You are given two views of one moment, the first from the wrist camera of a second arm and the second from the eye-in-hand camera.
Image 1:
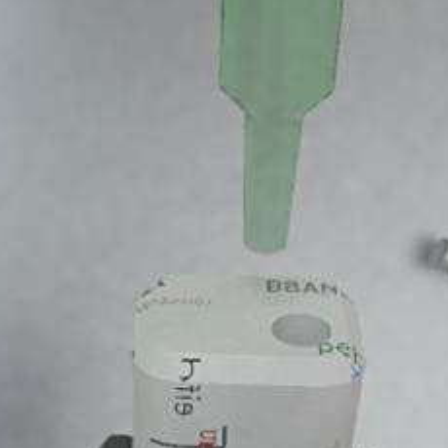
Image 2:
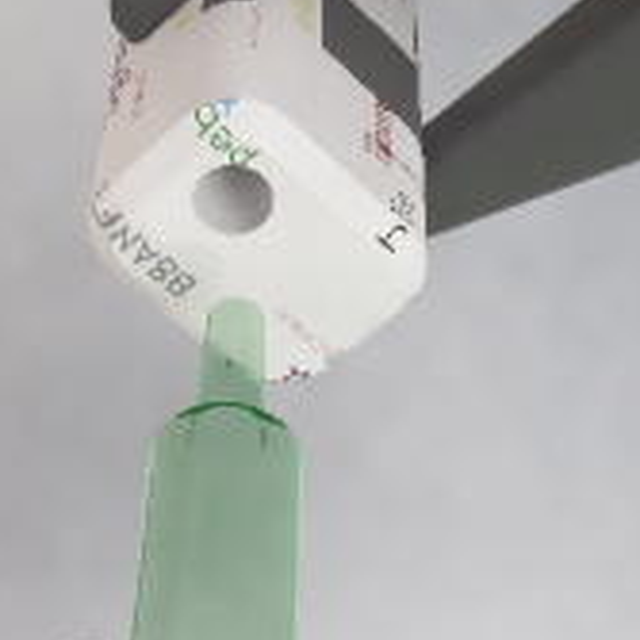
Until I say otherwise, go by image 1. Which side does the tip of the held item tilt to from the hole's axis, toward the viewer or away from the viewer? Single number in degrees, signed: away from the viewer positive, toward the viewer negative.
0

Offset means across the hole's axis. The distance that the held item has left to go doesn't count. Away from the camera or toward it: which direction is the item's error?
Away from the camera.

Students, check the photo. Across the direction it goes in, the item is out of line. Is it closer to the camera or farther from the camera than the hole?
Farther
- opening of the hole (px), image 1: (301, 329)
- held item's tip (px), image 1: (264, 243)
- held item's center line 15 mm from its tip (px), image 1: (274, 109)
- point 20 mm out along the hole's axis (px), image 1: (318, 161)
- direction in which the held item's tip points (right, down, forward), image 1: [-0.02, 0.77, 0.63]
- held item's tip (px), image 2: (236, 321)
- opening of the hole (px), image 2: (233, 200)
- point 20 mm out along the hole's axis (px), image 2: (221, 348)
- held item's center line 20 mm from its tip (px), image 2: (224, 482)
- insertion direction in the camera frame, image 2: [0.09, -0.71, 0.70]
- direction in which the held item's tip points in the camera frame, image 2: [0.09, -0.71, 0.70]
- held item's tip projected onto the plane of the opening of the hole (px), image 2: (240, 260)
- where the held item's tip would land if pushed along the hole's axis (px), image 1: (259, 310)
